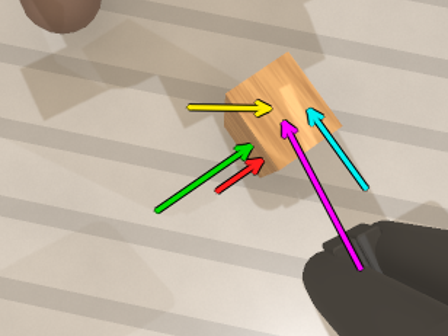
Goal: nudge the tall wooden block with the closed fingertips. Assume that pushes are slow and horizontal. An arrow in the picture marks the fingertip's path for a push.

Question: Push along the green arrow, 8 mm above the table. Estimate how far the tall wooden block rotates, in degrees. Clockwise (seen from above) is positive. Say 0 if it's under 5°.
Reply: 0

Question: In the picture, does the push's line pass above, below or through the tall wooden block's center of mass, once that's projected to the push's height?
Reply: Through it

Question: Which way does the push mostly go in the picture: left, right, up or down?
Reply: right

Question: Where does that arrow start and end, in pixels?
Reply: From (157, 210) to (249, 146)
